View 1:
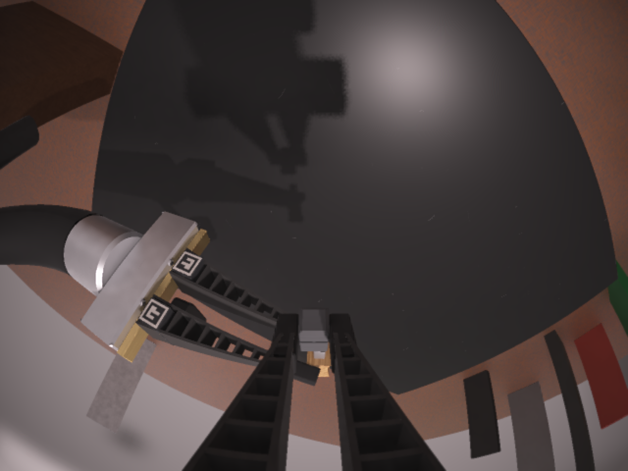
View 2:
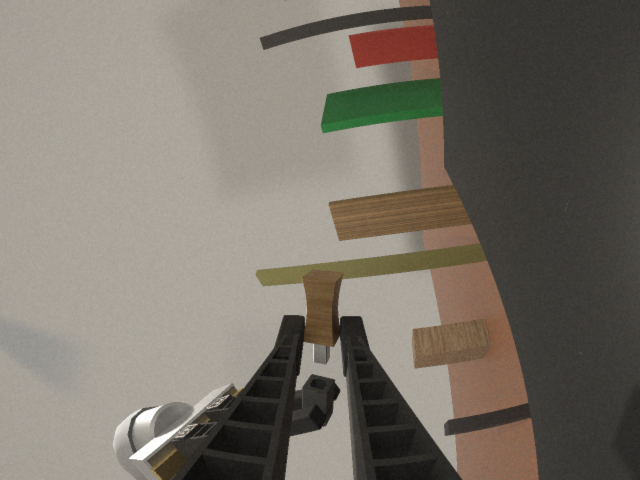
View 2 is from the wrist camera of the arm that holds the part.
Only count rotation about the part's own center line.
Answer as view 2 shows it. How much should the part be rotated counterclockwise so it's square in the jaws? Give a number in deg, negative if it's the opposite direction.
16.6

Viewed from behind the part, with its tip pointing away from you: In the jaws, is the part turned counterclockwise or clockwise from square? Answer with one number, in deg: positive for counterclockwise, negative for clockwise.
-16.6
